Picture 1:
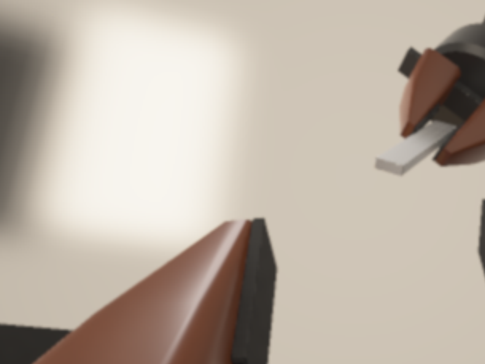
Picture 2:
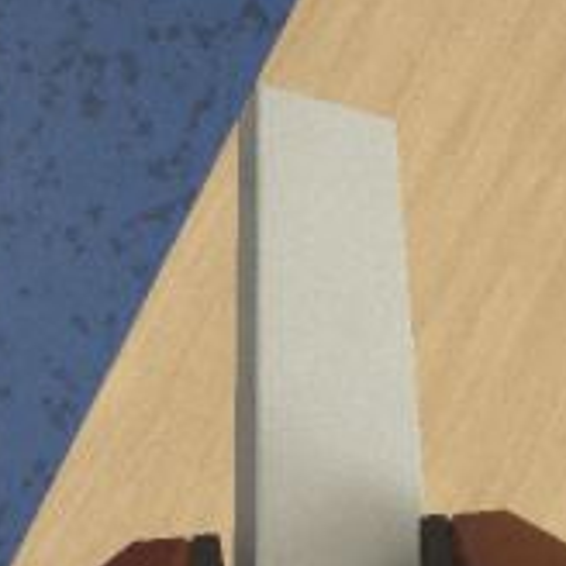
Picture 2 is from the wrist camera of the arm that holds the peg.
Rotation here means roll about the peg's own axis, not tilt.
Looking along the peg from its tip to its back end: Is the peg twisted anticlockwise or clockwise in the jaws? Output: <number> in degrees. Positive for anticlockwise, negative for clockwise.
25
